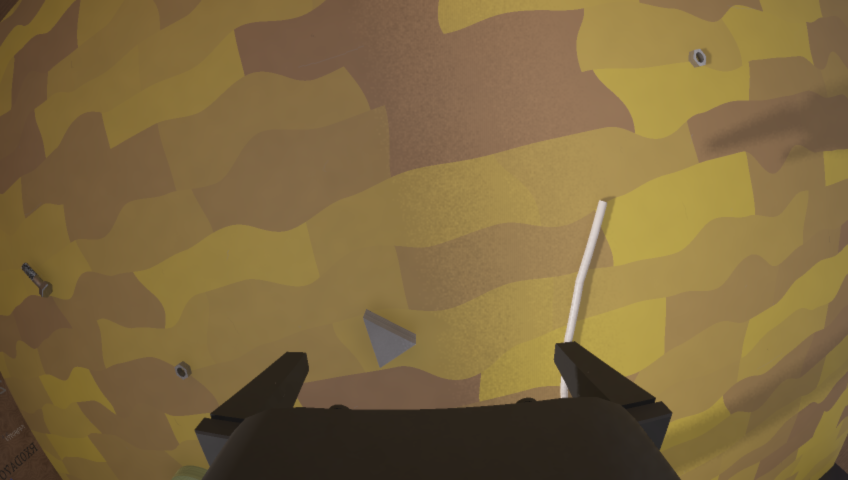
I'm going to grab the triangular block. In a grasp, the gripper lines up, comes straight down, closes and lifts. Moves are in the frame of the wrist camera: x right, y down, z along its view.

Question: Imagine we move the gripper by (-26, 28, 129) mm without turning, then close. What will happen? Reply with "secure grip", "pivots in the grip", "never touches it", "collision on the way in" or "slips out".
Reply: secure grip

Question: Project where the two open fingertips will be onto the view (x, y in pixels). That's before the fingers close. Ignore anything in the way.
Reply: (329, 339) and (447, 337)

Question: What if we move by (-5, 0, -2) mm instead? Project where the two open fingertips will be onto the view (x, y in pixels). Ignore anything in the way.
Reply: (290, 361) and (540, 354)

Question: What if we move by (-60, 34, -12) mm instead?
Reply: (158, 438) and (363, 468)

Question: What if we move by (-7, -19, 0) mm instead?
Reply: (282, 301) and (535, 293)

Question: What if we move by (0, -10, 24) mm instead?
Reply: (325, 316) and (534, 308)

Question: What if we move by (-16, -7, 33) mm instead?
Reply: (294, 318) and (490, 313)

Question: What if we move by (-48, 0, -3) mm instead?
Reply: (183, 349) and (404, 358)

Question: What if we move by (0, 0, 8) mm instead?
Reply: (314, 353) and (546, 344)

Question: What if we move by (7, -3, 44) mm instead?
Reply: (352, 323) and (535, 316)
